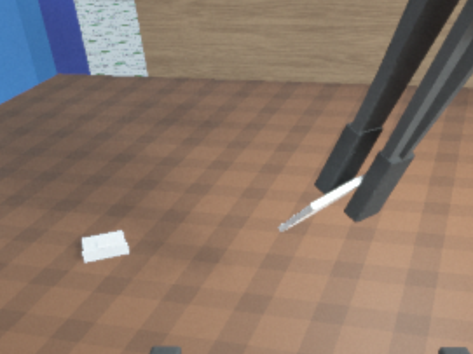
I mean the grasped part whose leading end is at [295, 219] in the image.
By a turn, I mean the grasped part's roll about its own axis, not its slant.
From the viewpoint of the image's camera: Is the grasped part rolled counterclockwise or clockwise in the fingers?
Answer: Clockwise
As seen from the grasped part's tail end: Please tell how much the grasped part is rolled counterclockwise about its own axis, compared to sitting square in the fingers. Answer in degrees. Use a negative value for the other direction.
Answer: +24.1
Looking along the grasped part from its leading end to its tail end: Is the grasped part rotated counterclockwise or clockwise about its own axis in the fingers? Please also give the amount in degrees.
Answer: 24.1° clockwise
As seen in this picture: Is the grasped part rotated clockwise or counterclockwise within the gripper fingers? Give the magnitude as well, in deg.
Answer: 24.1° clockwise
